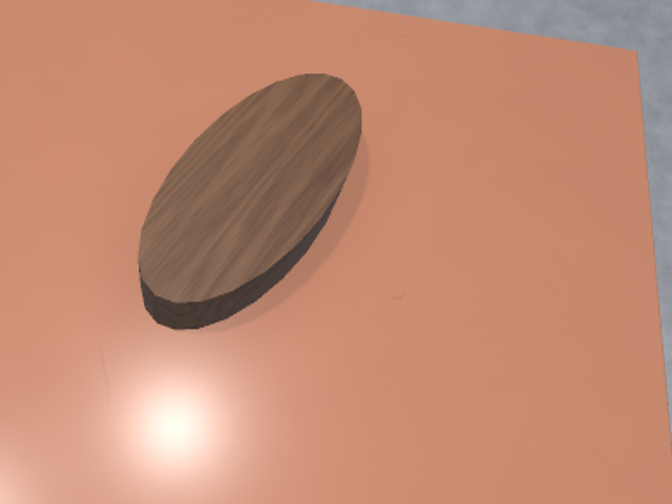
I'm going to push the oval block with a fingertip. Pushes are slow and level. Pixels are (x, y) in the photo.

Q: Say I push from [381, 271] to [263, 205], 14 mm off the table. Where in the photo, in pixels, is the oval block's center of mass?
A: [251, 197]

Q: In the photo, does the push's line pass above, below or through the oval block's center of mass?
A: Through it

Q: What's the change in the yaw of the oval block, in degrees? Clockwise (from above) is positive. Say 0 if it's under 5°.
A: 0
